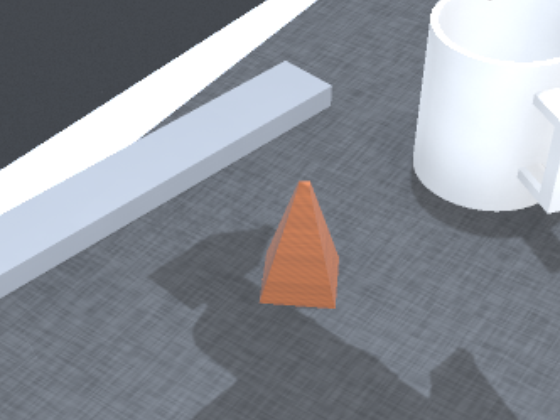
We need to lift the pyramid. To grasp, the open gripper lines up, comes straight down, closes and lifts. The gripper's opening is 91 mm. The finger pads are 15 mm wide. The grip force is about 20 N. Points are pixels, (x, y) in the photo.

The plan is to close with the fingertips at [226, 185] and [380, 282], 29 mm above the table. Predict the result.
It's held firmly, and lifts cleanly.
